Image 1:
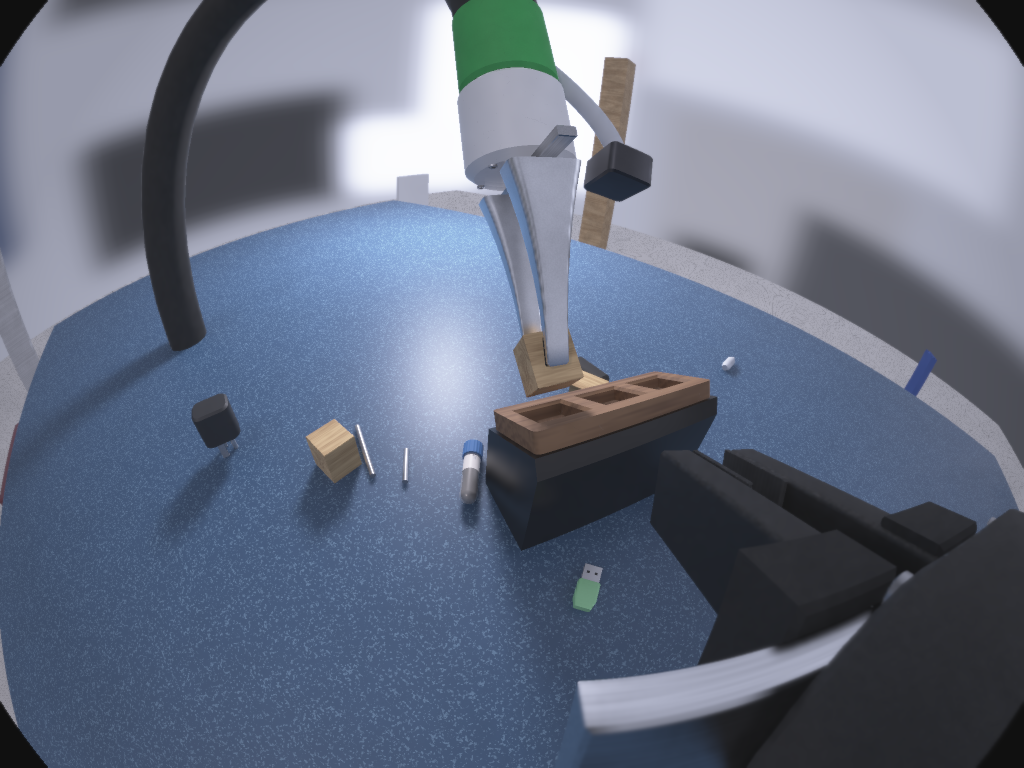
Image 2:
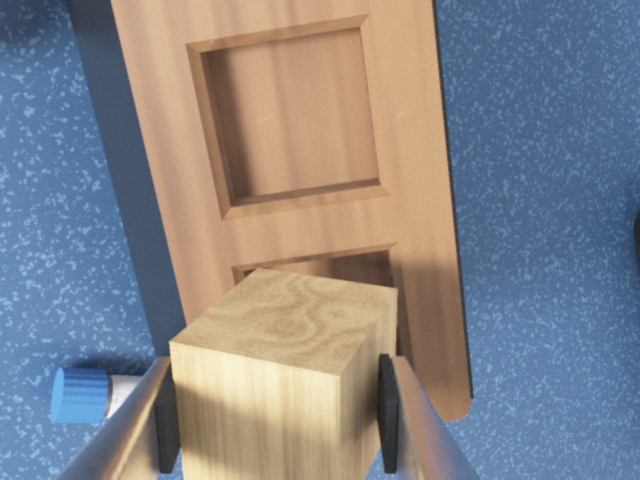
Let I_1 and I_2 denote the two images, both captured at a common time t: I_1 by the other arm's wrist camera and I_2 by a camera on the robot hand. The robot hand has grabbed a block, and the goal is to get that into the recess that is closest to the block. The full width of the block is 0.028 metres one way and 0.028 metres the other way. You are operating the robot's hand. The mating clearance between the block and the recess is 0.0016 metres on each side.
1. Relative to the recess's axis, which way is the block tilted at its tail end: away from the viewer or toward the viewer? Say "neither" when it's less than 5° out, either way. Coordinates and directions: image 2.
neither

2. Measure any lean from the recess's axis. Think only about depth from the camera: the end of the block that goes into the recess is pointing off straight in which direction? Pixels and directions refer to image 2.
Toward the camera

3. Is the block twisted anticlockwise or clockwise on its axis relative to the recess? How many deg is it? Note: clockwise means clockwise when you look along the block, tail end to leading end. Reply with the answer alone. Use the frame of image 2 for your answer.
8.8° clockwise

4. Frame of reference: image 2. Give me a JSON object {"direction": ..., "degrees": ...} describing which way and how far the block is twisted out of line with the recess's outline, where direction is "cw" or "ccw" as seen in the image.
{"direction": "cw", "degrees": 8.8}

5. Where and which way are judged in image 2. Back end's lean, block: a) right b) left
b

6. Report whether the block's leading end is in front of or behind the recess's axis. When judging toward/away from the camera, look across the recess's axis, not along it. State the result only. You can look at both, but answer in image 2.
In front

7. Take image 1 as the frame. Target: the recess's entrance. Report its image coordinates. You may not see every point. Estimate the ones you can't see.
(551, 409)

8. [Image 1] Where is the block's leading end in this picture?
(554, 388)

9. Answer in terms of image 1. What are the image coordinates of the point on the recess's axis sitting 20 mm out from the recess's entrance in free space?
(547, 376)

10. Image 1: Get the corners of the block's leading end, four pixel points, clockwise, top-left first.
(527, 397), (538, 388), (583, 377), (567, 387)

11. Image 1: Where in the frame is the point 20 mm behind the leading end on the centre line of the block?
(544, 355)

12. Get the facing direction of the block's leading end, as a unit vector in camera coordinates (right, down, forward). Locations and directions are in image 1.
[0.27, 0.95, -0.16]

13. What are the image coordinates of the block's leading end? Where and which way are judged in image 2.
(326, 342)

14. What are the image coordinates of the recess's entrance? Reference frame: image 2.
(327, 330)

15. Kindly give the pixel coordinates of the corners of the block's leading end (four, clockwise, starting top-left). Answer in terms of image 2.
(260, 269), (395, 289), (391, 415), (266, 388)

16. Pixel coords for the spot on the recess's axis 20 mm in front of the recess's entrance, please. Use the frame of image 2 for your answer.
(328, 377)

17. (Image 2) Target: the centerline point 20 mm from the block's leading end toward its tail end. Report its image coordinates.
(284, 398)

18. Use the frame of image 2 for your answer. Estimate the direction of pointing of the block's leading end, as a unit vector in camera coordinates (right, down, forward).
[0.37, -0.34, 0.87]

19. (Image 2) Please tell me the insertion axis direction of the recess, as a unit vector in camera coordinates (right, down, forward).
[0.00, -0.30, 0.95]

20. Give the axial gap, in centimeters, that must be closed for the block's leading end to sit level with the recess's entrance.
1.27 cm

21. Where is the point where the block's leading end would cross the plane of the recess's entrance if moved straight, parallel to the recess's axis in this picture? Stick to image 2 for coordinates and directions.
(325, 315)

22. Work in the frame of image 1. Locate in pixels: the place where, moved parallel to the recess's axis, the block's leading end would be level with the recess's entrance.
(556, 408)

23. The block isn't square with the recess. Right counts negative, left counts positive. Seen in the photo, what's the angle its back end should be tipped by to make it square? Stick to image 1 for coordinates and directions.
-10.6°

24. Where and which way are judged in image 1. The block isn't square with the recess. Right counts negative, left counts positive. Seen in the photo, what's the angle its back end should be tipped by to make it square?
-10.6°
